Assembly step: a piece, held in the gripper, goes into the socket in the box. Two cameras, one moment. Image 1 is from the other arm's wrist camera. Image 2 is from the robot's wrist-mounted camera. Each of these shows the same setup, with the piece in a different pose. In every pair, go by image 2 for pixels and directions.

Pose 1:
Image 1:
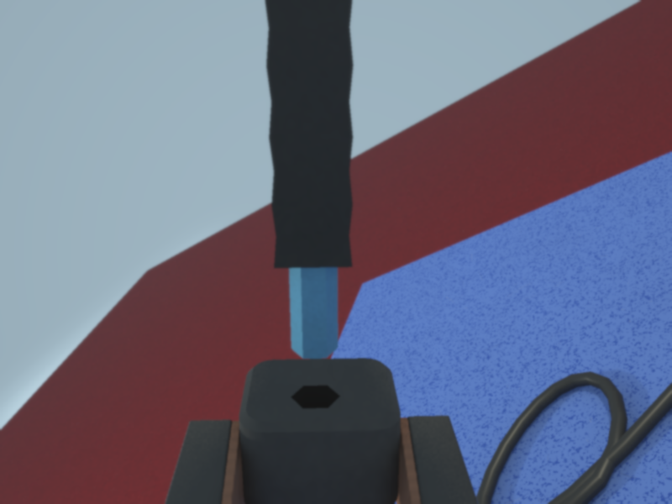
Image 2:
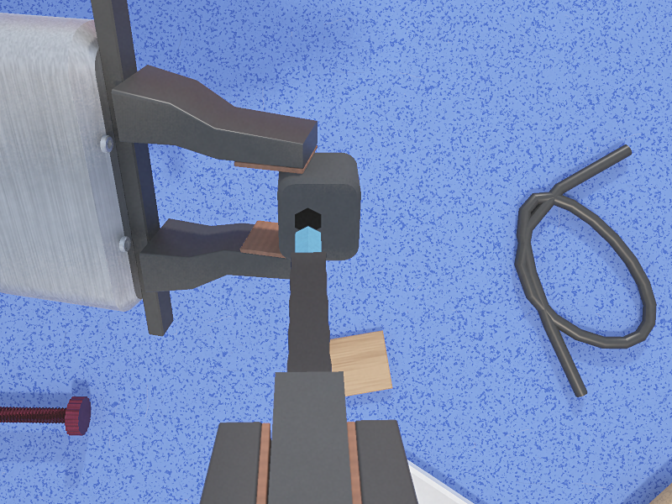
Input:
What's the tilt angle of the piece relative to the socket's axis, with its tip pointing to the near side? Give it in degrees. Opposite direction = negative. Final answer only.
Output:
0.0

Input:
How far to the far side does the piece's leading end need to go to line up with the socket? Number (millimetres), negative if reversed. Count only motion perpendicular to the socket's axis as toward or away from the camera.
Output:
0.0
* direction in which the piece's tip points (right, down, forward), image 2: [-0.03, -0.55, 0.84]
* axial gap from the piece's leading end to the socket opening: 9.1 mm

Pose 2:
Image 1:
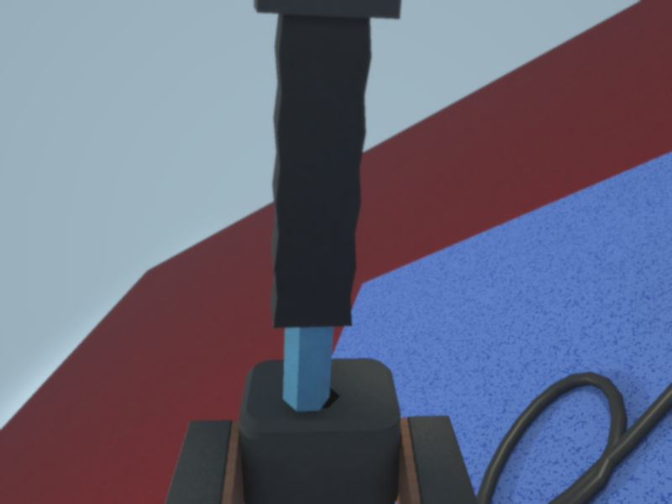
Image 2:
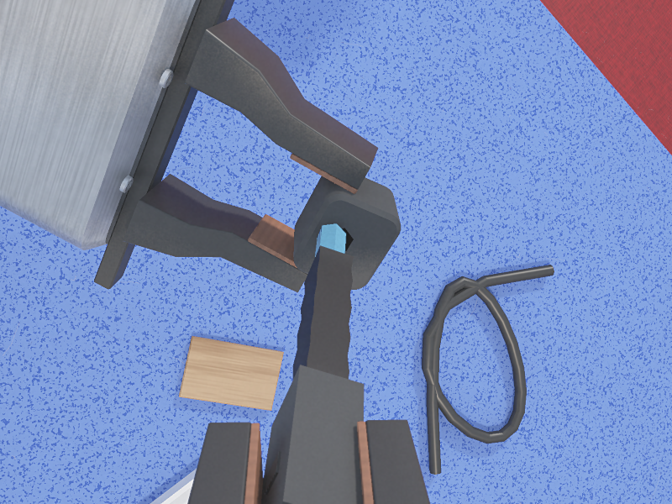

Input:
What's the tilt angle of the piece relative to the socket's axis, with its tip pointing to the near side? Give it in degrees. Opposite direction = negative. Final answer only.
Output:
0.9

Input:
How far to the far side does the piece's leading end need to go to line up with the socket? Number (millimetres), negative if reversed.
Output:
2.7
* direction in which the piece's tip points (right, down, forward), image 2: [0.05, -0.56, 0.83]
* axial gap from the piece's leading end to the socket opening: 1.2 mm

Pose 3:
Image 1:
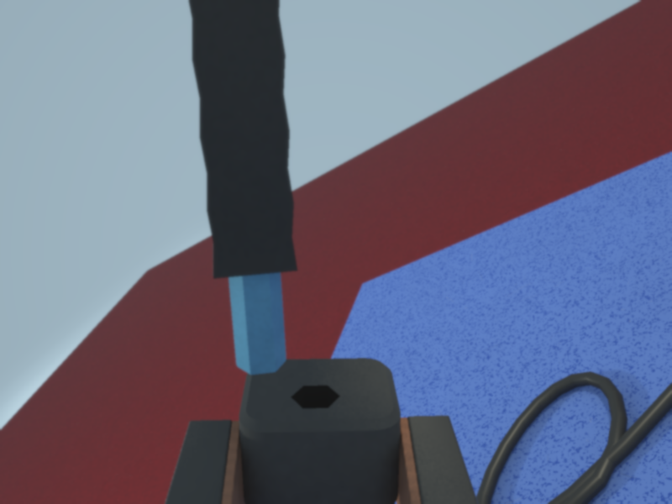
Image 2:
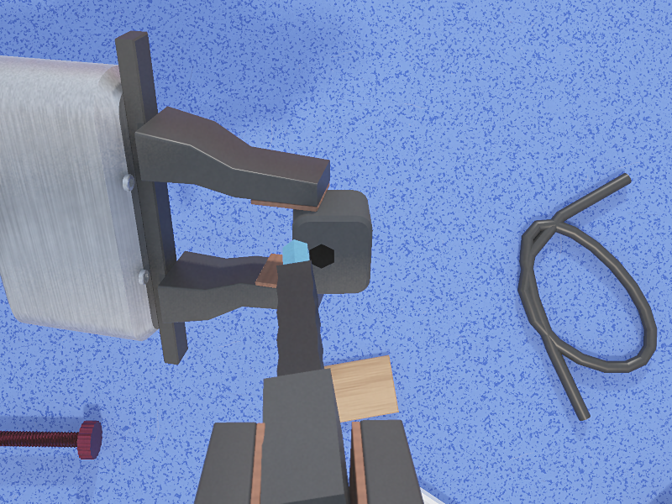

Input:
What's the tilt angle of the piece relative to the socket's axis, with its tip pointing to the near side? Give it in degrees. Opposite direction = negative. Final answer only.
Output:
-1.8

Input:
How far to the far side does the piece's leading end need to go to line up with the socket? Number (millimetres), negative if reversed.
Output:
8.4
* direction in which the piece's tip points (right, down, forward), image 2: [-0.07, -0.50, 0.86]
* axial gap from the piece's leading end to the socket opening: 10.5 mm

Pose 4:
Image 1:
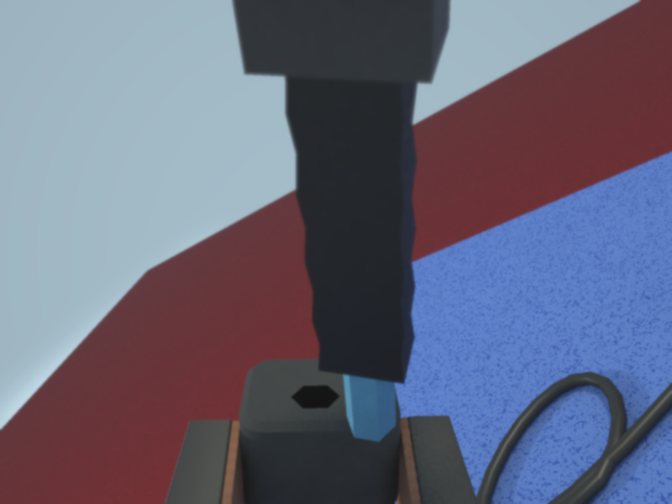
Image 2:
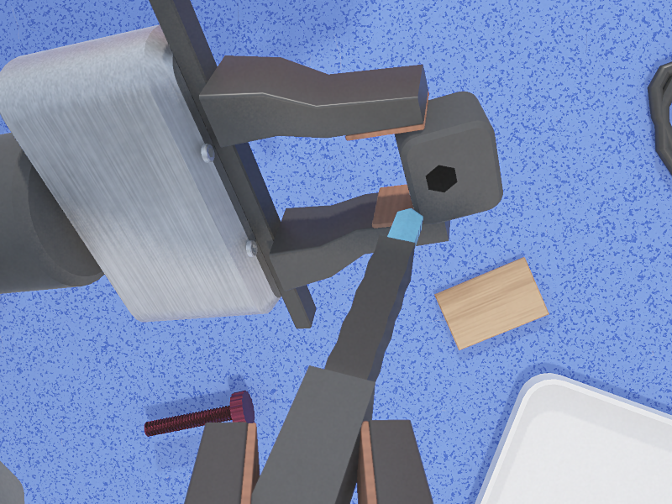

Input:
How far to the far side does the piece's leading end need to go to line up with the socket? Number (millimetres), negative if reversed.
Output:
-8.3
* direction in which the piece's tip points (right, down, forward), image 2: [0.30, -0.61, 0.73]
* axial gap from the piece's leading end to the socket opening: 1.4 mm
